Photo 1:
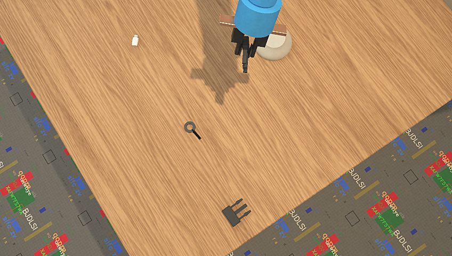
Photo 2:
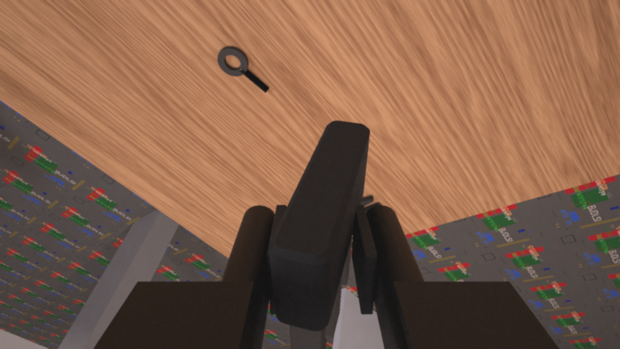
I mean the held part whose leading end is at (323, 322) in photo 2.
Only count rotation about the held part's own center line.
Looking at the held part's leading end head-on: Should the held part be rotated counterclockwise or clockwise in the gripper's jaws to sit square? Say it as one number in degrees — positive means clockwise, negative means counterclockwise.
15
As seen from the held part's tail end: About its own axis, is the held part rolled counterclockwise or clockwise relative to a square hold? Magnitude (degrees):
Clockwise, 15 deg
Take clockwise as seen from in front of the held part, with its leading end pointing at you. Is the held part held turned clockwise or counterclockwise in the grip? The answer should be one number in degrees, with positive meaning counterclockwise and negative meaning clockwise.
15
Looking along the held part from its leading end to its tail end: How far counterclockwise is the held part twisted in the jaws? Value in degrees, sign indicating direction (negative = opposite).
15
